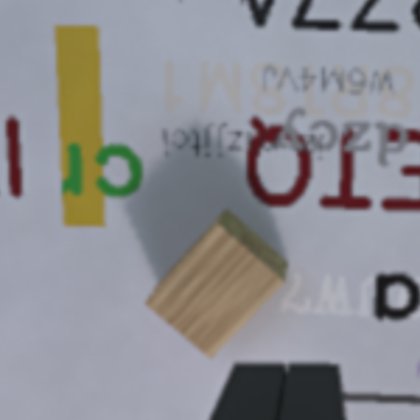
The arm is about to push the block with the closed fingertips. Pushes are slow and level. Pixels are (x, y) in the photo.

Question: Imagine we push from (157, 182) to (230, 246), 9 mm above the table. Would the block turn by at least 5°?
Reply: Yes.
